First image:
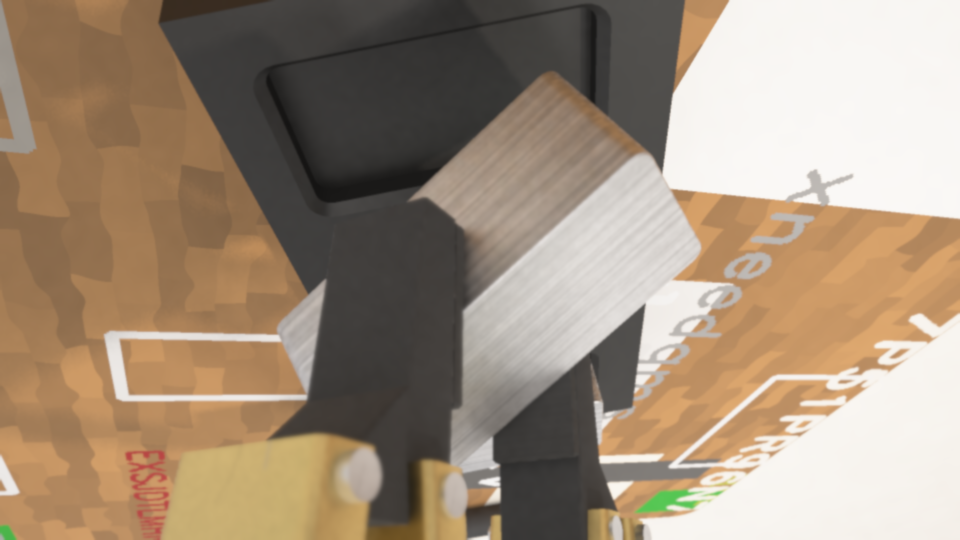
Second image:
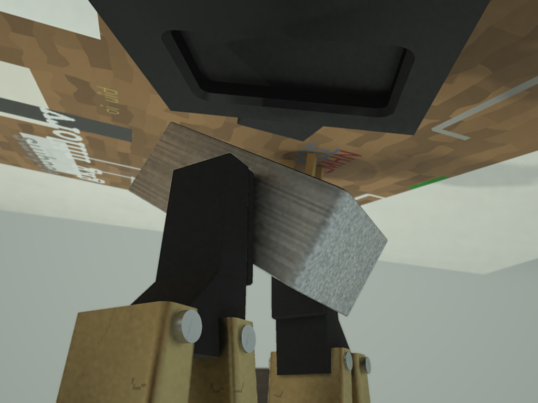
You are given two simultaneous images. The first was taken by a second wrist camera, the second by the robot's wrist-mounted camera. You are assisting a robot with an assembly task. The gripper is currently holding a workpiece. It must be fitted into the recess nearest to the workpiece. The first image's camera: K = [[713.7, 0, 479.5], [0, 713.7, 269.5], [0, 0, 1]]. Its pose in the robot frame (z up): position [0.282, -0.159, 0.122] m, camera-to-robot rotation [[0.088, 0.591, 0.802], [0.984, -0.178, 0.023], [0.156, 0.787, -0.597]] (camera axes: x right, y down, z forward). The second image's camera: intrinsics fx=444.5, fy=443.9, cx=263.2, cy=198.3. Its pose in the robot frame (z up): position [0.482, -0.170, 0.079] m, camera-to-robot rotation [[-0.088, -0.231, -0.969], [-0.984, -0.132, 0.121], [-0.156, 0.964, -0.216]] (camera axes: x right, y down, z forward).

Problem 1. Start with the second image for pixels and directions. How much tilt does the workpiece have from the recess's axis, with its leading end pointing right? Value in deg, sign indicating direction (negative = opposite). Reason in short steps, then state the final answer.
Leading end at [275, 179]
10 mm back along its center line: [255, 212]
If it were straight, that would be at [269, 217]
The difference has a component of 14.0 px left
At about 3.96 px/mm, that's 14.0 / 3.96 = 3.5 mm
Its back end leans asin(3.5 / 10) = 20° that way, so its leading end points right
So: 20

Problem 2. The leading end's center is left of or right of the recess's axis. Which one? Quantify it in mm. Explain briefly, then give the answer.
Leading end at [275, 179], recess at [286, 78]
Gap along the axis ≈ 28.9 mm
Pushed straight in, it lands at [291, 77]
Its miss has a component of 4.1 px right
Scale that way ≈ 3.68 px/mm
Offset = 4.1 / 3.68 = 1.1 mm
So: right, 1.1 mm

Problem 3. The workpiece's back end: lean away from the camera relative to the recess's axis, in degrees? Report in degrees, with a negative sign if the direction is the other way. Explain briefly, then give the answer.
If it were straight, the workpiece would be seen about 75° from end-on
It's seen about 80° from end-on
Its back end leans 80 - 75 = 5° away from the camera, so its leading end points toward the camera
So: 5

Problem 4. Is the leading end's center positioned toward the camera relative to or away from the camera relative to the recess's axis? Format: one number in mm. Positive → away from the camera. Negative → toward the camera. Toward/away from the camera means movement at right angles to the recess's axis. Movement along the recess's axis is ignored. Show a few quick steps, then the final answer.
The second image: leading end at [275, 179], recess at [286, 78]
The first image: leading end at [461, 246], recess at [445, 122]
Let g be the gap along the axis, d the offset away from the second image's camera, and s the offset to the right in the second image
s ≈ 1.1 mm
In the second image it looks 24.9 mm out along the axis: 0.88 g + 0.47 d = 24.9
In the first image it looks 20.0 mm out along the axis: 0.66 g - 0.74 d - 0.1 s = 20.0
Solving: g = 29.0 mm, d = -1.3 mm
So: -1.3

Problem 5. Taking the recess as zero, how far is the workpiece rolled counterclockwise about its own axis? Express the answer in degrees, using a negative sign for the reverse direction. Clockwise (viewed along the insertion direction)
24

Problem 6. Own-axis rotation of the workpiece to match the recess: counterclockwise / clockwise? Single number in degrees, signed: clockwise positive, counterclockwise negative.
24

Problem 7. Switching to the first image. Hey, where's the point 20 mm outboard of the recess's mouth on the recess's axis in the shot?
[461, 200]

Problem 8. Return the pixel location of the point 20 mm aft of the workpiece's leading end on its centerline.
[527, 332]

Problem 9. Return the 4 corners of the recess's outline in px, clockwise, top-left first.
[259, 78], [600, 10], [597, 158], [320, 212]

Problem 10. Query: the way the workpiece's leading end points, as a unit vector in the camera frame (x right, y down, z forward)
[-0.50, -0.65, 0.58]

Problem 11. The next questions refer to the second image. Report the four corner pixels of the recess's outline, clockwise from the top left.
[165, 34], [408, 52], [385, 115], [201, 97]

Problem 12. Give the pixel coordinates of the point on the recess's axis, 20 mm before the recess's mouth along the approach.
[275, 147]

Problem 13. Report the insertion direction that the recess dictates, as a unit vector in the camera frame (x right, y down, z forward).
[0.16, -0.96, 0.22]

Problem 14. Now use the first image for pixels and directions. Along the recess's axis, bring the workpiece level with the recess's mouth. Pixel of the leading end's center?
[440, 128]
